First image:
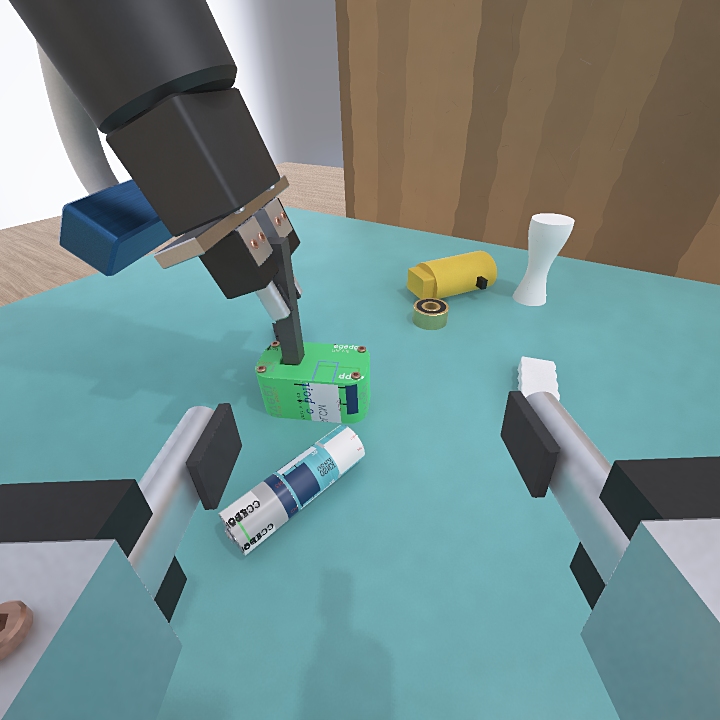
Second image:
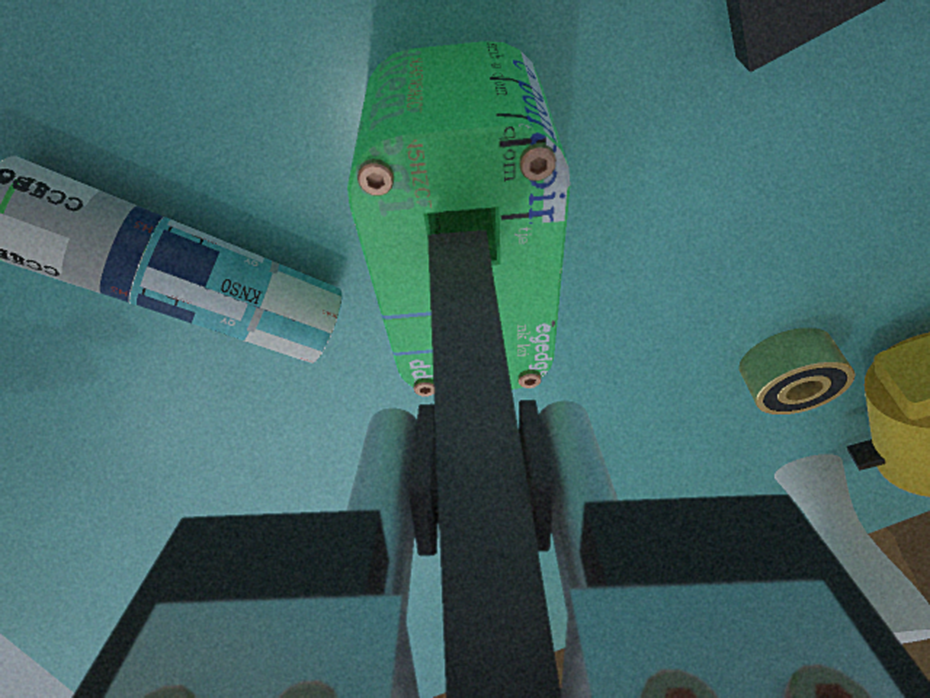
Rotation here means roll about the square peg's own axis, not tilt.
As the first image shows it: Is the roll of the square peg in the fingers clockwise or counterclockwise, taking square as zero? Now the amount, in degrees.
0°
